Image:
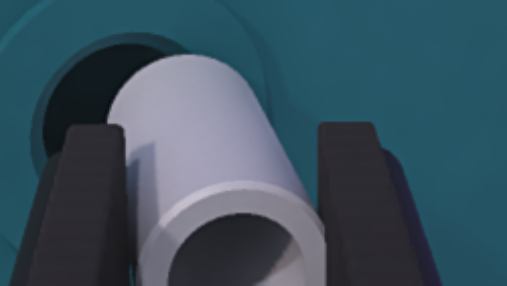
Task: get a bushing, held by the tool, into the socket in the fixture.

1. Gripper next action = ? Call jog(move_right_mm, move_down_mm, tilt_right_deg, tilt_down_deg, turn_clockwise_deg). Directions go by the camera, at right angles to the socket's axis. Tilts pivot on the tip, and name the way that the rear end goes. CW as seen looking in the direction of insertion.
jog(-5.7, -0.3, 13, -1, 0)
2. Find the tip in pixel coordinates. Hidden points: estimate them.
(184, 129)
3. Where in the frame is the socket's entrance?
(125, 127)
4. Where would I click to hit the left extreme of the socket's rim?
(47, 139)
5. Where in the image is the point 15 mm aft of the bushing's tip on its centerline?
(209, 199)
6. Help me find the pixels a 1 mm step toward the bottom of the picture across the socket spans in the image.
9.4
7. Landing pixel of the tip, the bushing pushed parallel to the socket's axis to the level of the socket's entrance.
(177, 122)
